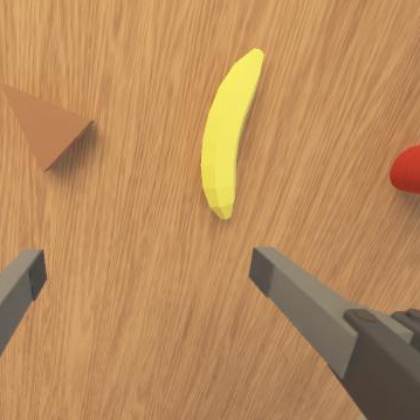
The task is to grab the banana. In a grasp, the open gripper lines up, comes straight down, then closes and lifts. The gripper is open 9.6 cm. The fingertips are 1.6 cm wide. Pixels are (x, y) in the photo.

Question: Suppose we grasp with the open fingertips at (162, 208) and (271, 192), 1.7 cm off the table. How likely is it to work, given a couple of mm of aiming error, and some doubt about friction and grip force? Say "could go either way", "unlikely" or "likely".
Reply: could go either way
